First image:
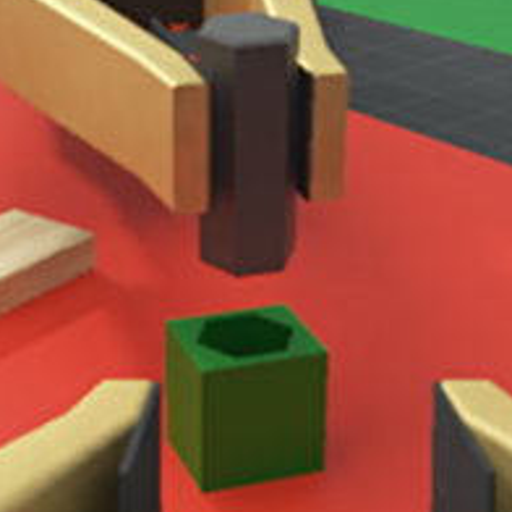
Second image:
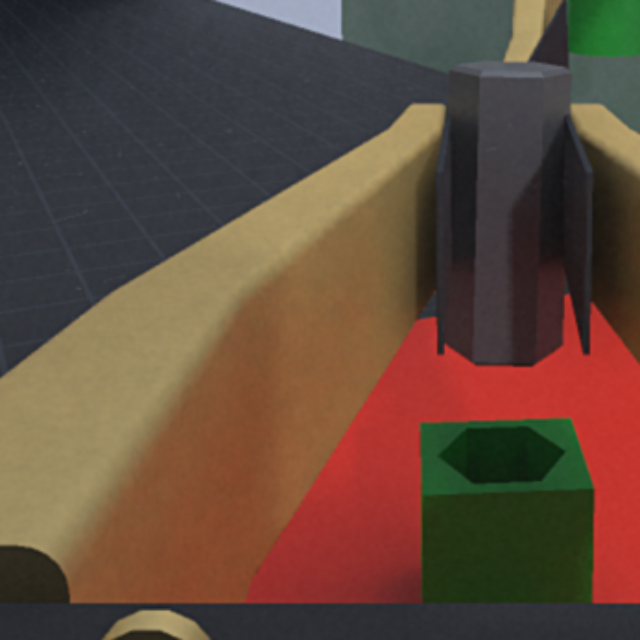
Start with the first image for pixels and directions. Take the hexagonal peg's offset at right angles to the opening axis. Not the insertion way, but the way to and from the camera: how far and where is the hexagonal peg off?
1.4 mm too close to the camera
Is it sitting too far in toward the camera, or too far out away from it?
Too far in toward the camera
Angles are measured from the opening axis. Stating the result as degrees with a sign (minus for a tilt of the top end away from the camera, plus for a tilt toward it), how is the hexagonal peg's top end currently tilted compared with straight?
+3°
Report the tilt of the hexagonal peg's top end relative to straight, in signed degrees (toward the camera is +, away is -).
+3°
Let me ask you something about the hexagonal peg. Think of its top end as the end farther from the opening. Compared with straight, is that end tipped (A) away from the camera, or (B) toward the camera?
B
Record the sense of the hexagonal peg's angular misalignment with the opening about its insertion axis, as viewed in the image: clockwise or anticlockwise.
clockwise
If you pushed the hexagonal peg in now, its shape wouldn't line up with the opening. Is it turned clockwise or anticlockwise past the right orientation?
It's turned clockwise past it.
